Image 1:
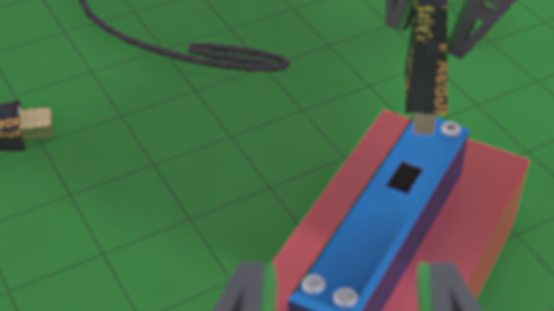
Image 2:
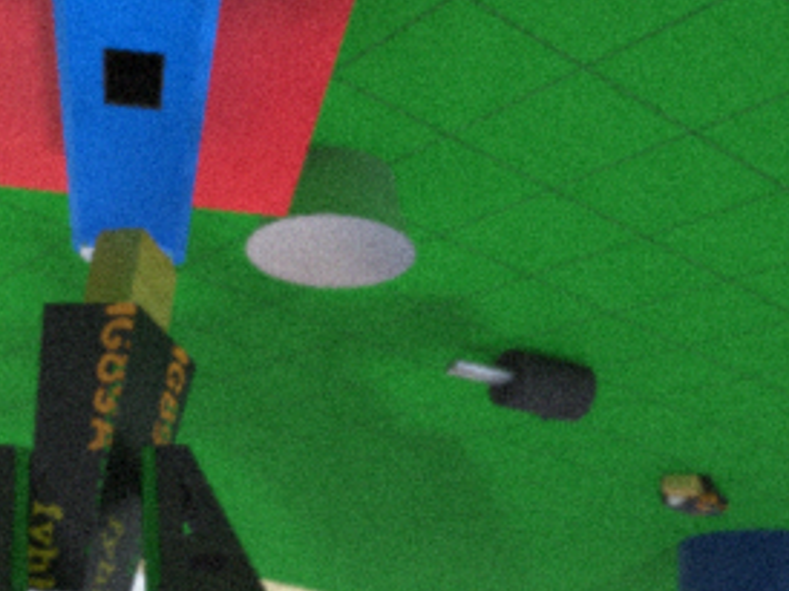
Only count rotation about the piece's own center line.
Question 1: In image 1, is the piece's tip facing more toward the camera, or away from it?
away
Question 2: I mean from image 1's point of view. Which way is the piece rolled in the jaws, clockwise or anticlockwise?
anticlockwise
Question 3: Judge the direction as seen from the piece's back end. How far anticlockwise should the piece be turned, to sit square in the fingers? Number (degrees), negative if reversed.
-25
